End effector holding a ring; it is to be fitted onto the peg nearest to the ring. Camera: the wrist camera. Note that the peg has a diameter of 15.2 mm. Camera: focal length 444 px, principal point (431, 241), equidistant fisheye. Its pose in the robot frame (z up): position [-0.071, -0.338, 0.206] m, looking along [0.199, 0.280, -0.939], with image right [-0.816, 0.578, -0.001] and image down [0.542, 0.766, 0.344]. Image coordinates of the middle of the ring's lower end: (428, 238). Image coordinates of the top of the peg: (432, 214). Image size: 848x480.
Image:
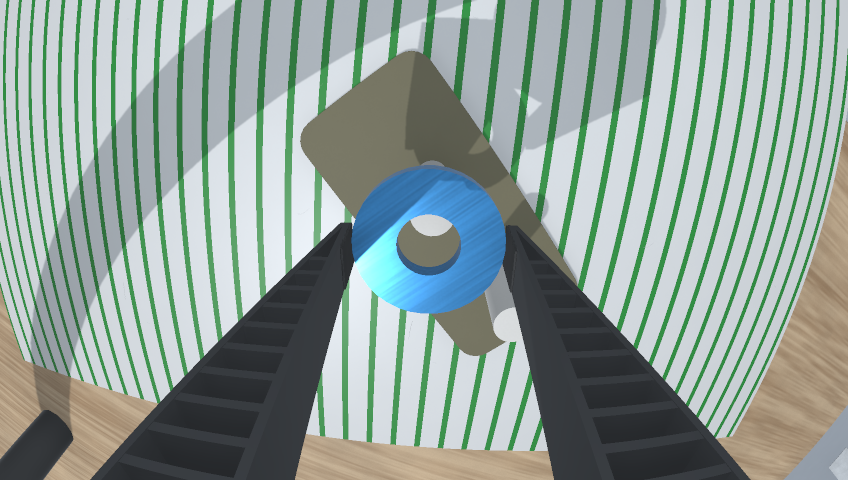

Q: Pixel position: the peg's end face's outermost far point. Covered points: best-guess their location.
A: (432, 236)

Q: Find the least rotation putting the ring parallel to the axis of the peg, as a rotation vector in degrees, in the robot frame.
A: [0, 0, 0]

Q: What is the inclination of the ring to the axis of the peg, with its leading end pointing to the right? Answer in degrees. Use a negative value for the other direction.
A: 0

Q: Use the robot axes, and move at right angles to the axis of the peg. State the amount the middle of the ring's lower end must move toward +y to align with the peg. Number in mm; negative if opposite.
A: -6

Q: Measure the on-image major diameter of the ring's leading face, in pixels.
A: 147 px

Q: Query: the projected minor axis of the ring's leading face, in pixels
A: 138 px

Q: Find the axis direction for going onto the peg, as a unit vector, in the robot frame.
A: [0.00, 0.00, -1.00]

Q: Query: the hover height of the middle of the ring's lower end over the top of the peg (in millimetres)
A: 0 mm

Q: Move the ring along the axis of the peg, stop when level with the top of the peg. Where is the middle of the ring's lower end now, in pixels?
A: (428, 238)

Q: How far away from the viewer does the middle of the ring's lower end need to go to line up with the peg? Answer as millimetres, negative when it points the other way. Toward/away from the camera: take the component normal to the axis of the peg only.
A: -8

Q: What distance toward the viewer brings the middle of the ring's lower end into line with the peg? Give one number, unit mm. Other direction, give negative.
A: +8
